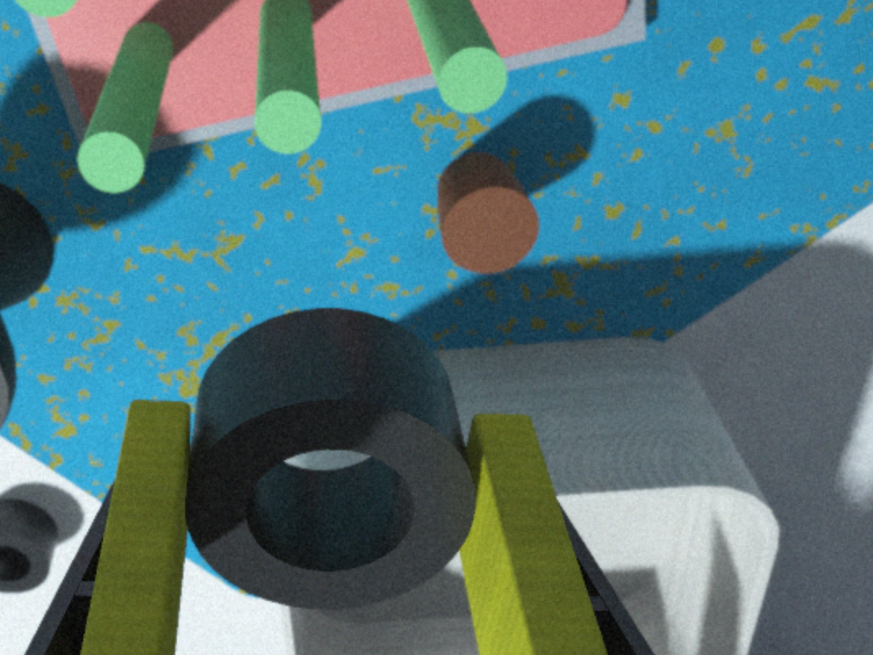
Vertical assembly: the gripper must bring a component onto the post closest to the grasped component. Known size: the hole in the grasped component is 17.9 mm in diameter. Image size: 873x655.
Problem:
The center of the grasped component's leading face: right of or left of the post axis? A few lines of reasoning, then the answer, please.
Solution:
Leading end at [324, 414], post at [287, 122]
Gap along the axis ≈ 86.9 mm
Pushed straight on, it lands at [307, 124]
Its miss has a component of 19.4 px right
Scale that way ≈ 5.26 px/mm
Offset = 19.4 / 5.26 = 3.7 mm
So: right
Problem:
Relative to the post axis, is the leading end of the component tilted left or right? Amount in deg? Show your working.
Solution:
Leading end at [324, 414]
10 mm back along its center line: [327, 471]
If it were straight, that would be at [327, 471]
The difference has a component of 0.0 px left
At about 9.02 px/mm, that's 0.0 / 9.02 = 0.0 mm
Its rear end leans asin(0.0 / 10) = 0° that way
So: 0 degrees
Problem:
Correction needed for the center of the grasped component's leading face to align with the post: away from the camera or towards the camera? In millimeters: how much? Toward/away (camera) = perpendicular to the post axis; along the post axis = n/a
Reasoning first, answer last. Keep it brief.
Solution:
Leading end at [324, 414], post at [287, 122]
Gap along the axis ≈ 86.9 mm
Pushed straight on, it lands at [307, 124]
Its miss has a component of 2.8 px away from the camera
Scale that way ≈ 4.97 px/mm
Offset = 2.8 / 4.97 = 0.6 mm
So: towards, 0.6 mm
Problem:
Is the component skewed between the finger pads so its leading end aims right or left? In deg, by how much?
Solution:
0 degrees
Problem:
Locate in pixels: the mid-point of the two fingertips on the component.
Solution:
[326, 460]
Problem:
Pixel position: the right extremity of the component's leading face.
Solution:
[453, 409]
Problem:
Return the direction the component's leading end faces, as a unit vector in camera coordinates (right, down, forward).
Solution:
[-0.02, -0.58, 0.82]
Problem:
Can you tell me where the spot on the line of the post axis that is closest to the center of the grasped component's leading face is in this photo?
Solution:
[293, 411]
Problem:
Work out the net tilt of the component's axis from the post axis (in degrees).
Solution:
0 degrees
